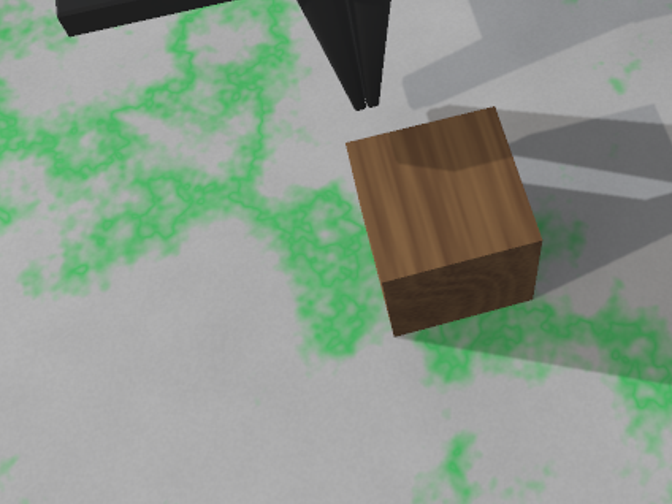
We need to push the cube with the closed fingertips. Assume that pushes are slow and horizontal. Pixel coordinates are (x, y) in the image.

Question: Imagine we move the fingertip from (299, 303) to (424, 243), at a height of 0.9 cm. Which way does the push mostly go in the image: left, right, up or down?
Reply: right

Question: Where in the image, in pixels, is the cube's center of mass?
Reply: (443, 224)

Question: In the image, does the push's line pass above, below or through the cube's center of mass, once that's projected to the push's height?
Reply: Through it

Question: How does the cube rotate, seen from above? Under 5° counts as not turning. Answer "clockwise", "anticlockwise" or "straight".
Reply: straight
